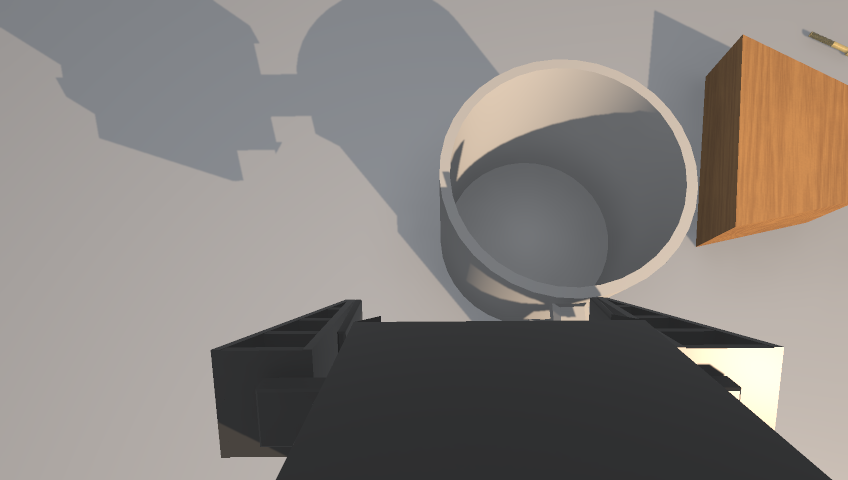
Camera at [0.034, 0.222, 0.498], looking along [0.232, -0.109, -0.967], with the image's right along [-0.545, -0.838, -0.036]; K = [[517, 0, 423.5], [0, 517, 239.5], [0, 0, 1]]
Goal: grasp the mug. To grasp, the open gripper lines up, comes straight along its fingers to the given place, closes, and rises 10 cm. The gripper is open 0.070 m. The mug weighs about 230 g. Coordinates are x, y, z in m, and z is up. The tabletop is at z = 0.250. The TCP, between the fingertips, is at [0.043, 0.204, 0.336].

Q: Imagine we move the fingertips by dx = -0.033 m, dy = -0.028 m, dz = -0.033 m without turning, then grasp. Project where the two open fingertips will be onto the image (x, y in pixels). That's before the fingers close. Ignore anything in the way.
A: [486, 363] and [681, 362]

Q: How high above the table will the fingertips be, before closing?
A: 0.053 m

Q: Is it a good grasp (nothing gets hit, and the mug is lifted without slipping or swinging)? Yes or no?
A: Yes

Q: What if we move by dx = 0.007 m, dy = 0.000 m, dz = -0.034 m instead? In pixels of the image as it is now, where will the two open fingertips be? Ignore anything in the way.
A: [366, 314] and [552, 312]

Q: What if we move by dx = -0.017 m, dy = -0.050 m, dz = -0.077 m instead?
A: [500, 308] and [654, 306]

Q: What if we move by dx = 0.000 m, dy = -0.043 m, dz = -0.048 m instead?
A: [469, 274] and [642, 272]

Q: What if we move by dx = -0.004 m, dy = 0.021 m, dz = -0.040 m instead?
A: [336, 370] and [521, 370]

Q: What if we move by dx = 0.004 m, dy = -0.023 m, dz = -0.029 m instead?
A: [420, 285] and [609, 283]

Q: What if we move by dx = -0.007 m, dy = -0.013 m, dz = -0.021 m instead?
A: [415, 323] and [616, 321]

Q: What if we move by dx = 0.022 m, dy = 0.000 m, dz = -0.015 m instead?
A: [336, 272] and [538, 270]
